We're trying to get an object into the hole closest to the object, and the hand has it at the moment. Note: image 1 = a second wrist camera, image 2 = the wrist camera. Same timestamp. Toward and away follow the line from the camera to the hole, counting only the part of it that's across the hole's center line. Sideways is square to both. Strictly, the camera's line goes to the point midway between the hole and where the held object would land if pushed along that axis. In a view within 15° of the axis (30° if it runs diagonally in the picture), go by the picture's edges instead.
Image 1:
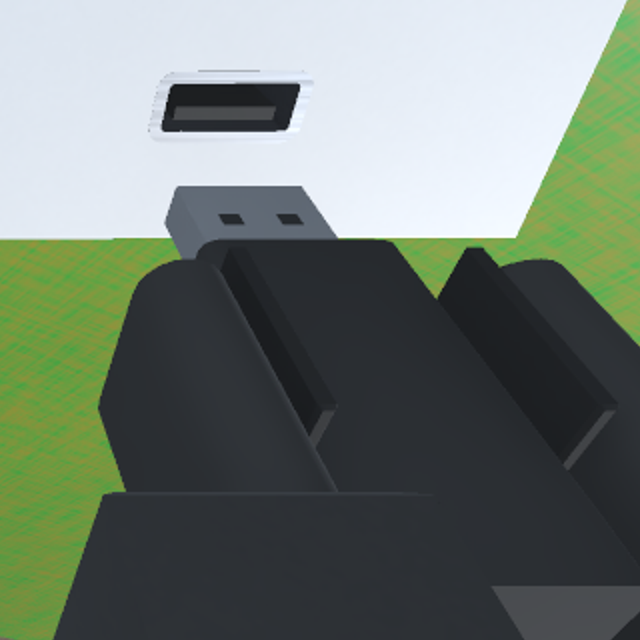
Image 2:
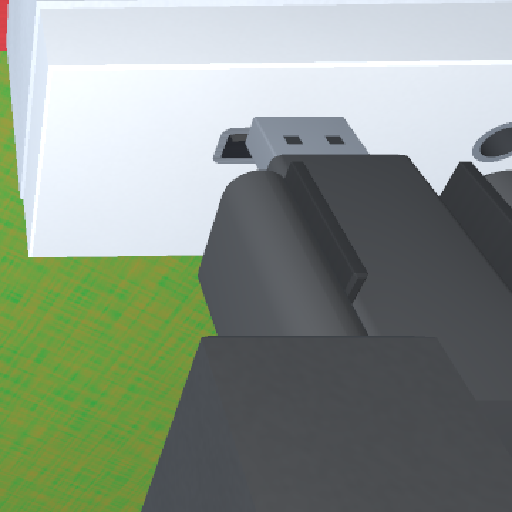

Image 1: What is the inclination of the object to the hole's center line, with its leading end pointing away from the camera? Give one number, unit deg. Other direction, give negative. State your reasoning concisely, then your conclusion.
Leading end at (231, 204)
30 mm back along its center line: (368, 433)
If it were straight, that would be at (383, 393)
The difference has a component of 29.5 px away from the camera
At about 10.12 px/mm, that's 29.5 / 10.12 = 2.9 mm
Its back end leans asin(2.9 / 30) = 6° that way, so its leading end points toward the camera
Answer: -6
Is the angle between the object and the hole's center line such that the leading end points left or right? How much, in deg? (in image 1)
right, 5°
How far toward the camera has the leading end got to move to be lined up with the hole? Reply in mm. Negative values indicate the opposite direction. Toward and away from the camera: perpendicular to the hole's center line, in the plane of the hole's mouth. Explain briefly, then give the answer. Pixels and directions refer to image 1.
Image 1: leading end at (231, 204), hole at (229, 107)
Image 2: leading end at (293, 129), hole at (266, 145)
Let g be the gap along the axis, d the offset away from image 1's camera, and s the offset to the right in image 1
s ≈ -5.4 mm
In image 1 it looks 7.1 mm out along the axis: 0.52 g + 0.86 d + 0.04 s = 7.1
In image 2 it looks -0.6 mm out along the axis: 0.74 g - 0.65 d + 0.17 s = -0.6
Solving: g = 5.2 mm, d = 5.4 mm
Answer: 5.4
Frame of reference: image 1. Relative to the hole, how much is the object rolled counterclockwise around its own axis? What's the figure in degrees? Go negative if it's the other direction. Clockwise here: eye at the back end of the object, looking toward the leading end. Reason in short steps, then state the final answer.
Across its leading end, its midline runs from (169, 204) to (294, 204)
Matched to the hole, that would run from (168, 205) to (294, 204)
So it's rolled about 0°
Answer: 0
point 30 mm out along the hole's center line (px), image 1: (380, 264)
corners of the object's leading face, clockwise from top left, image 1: (175, 184), (302, 184), (286, 223), (162, 223)
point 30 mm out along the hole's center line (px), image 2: (336, 315)
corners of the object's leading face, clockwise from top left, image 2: (253, 115), (343, 115), (332, 143), (244, 143)
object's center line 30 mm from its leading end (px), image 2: (390, 292)
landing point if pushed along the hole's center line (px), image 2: (281, 104)
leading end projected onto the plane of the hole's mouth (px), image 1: (212, 181)
